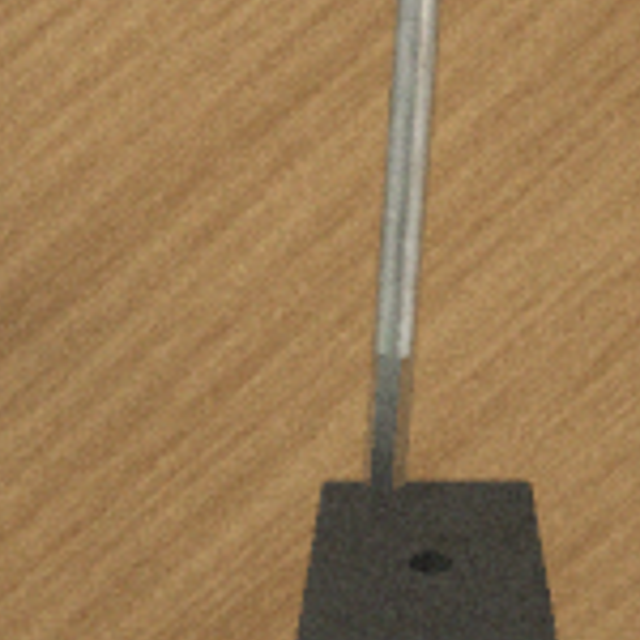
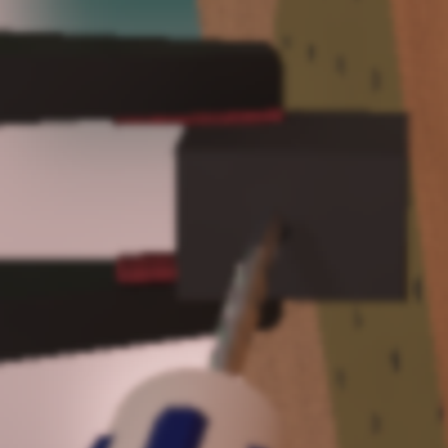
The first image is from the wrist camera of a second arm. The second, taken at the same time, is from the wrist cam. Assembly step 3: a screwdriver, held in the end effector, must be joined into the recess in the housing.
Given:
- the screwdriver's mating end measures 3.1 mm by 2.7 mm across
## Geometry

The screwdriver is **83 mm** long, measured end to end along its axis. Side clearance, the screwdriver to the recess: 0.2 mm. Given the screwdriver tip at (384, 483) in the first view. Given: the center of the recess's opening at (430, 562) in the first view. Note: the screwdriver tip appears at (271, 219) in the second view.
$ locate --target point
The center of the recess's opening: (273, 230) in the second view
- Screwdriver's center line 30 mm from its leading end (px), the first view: (414, 60)
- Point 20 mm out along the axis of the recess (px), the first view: (430, 286)
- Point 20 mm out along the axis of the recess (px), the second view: (258, 303)
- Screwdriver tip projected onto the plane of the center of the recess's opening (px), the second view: (275, 201)
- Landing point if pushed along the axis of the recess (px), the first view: (384, 561)
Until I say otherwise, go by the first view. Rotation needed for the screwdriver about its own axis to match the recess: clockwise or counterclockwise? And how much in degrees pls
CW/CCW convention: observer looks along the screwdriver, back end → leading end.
Unclear from this view: probably between 33° clockwise and 3° counterclockwise. I'd look again from closer, or from another side.
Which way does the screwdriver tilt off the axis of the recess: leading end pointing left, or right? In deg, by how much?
Left, 4°
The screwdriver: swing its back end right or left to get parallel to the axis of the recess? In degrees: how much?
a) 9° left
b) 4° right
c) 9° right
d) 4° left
d
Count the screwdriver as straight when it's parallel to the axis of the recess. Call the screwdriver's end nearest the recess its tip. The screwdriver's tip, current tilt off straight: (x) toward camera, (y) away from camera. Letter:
y
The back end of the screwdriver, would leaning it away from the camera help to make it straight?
Yes
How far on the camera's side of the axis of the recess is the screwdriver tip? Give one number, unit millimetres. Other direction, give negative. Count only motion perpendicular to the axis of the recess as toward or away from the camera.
-0.3
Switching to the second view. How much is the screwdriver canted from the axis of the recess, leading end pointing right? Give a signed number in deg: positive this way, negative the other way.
2
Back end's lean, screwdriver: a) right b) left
b
